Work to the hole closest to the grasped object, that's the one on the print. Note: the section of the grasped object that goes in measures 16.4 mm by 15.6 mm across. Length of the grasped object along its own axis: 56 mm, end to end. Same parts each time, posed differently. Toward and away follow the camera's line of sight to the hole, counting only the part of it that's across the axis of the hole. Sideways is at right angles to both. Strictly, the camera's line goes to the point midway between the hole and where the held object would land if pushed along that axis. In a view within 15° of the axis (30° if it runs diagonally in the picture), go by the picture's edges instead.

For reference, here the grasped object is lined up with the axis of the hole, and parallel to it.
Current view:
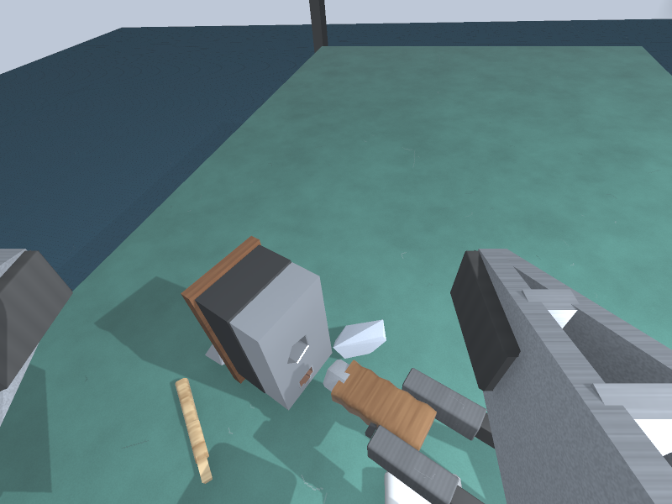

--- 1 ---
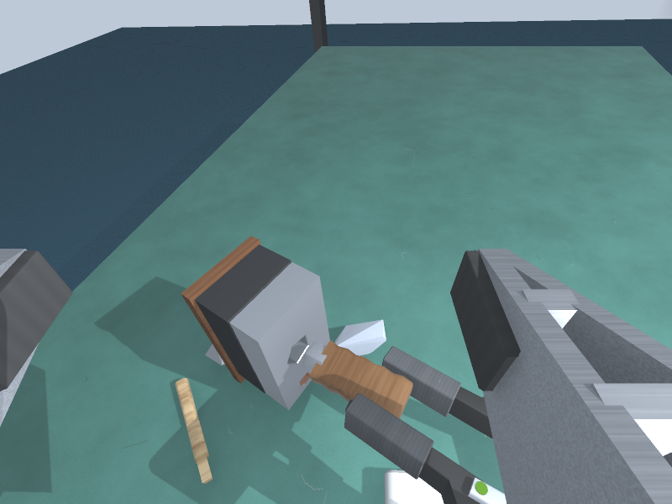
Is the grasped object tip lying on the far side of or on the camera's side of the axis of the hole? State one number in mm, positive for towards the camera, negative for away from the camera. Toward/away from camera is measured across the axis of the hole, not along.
4.9

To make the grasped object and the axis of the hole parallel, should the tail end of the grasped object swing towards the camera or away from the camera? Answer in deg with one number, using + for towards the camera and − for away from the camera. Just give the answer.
1

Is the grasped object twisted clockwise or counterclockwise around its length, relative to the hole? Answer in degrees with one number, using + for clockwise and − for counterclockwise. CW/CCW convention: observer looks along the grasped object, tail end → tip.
-8

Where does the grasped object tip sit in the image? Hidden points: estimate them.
(309, 354)

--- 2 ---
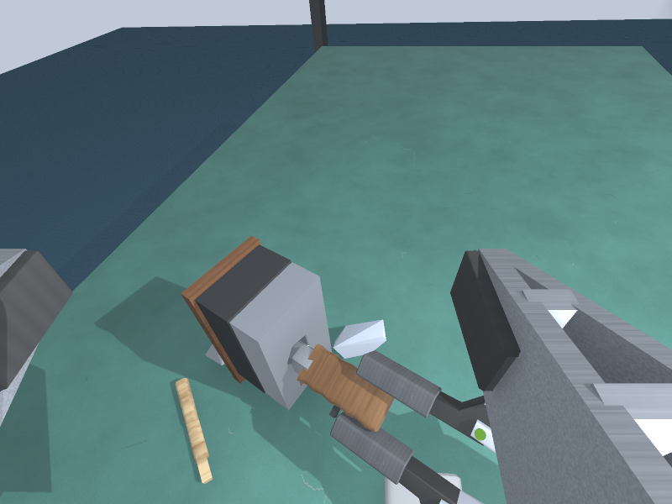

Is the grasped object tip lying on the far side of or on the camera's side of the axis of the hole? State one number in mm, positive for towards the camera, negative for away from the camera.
0.6

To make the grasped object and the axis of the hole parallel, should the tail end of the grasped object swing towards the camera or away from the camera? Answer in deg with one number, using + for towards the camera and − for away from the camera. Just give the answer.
0

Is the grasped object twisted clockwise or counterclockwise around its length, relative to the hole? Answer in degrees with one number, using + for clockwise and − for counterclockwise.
-24

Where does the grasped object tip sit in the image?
(299, 355)

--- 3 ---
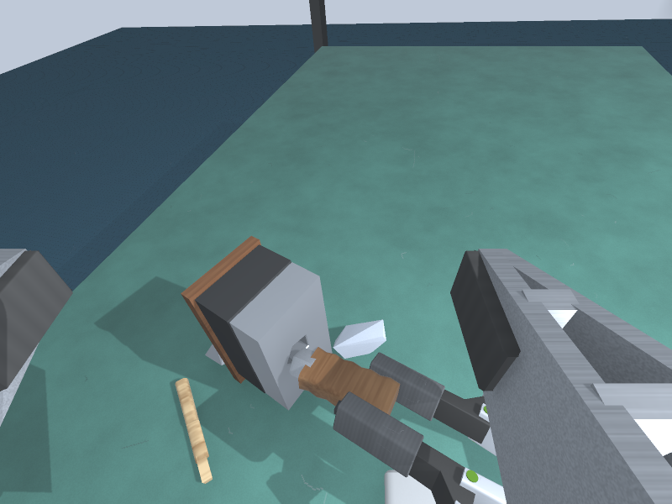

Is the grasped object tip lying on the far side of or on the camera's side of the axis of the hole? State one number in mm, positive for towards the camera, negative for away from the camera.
4.5

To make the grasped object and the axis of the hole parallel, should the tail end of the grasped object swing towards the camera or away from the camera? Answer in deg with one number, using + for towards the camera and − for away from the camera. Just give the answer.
2

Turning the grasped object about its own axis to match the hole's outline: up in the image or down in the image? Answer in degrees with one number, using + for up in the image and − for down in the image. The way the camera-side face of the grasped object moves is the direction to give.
-10

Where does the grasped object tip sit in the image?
(296, 361)

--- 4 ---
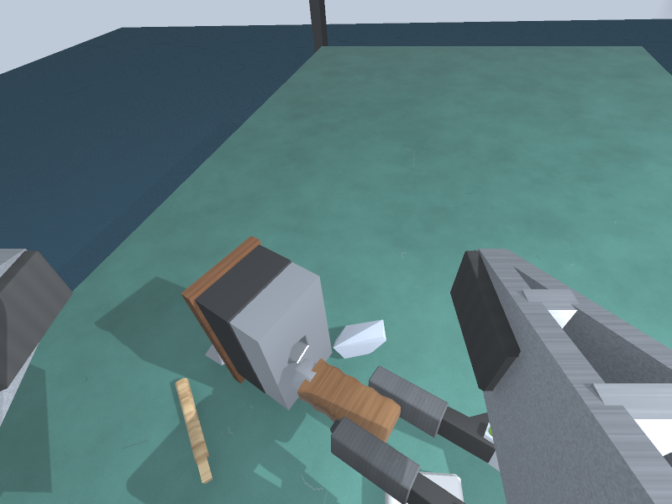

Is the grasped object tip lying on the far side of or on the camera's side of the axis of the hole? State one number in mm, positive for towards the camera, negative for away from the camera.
2.7

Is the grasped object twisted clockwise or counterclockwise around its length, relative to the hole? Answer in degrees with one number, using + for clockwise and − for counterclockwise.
-1

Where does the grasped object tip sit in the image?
(299, 371)

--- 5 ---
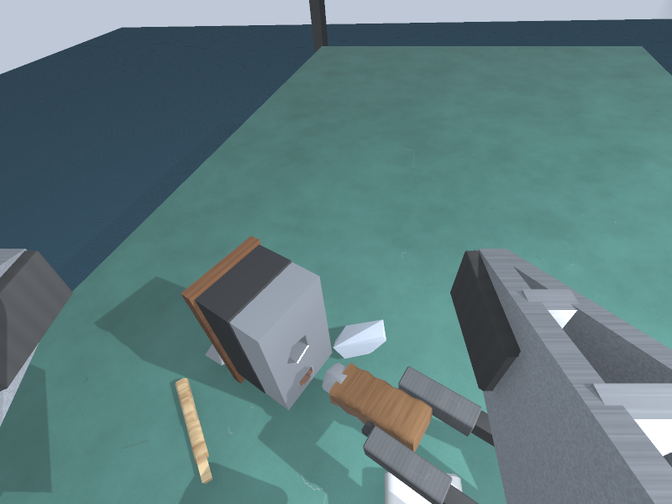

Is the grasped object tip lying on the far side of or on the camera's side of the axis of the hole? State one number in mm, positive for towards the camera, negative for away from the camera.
-6.9

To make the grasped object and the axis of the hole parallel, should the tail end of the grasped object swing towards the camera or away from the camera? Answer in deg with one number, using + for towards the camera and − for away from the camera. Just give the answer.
-7

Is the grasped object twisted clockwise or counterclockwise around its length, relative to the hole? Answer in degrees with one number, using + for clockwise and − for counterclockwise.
4

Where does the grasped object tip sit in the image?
(330, 375)

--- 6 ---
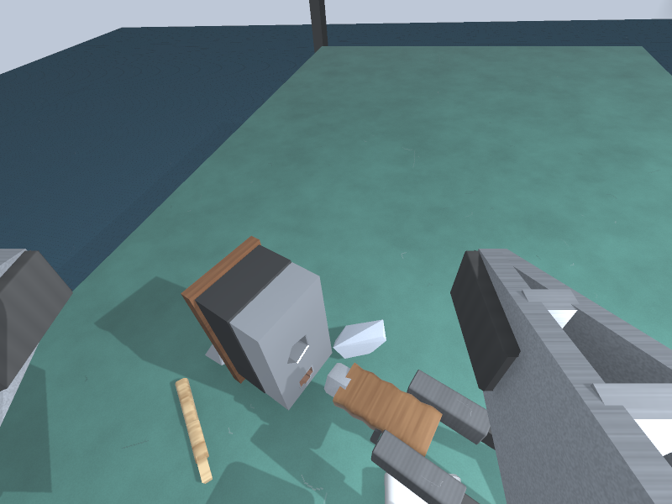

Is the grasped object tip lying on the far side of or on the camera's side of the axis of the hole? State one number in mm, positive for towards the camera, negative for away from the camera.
5.0

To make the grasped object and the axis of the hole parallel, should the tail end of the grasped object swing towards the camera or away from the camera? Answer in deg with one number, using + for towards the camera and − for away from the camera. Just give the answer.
2

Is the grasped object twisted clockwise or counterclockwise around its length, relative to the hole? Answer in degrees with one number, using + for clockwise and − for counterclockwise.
-7

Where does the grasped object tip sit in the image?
(331, 376)

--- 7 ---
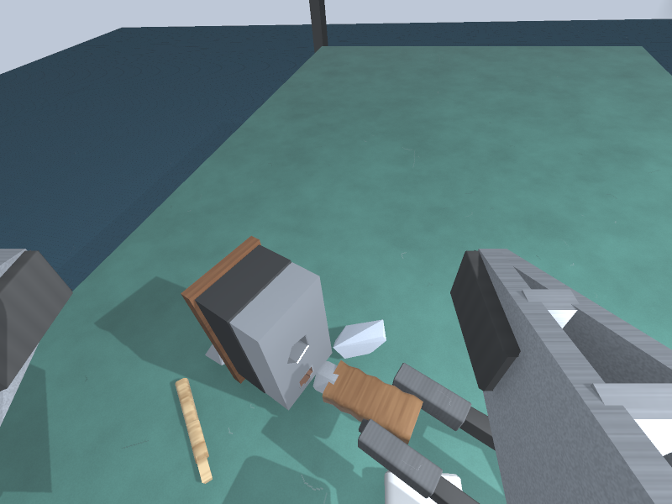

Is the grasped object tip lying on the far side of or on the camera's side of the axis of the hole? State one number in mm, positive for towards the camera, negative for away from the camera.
-4.6

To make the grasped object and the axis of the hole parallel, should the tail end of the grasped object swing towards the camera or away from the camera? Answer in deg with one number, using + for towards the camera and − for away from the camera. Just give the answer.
4

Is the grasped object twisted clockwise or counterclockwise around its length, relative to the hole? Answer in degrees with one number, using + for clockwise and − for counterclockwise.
-2

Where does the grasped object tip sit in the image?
(319, 374)
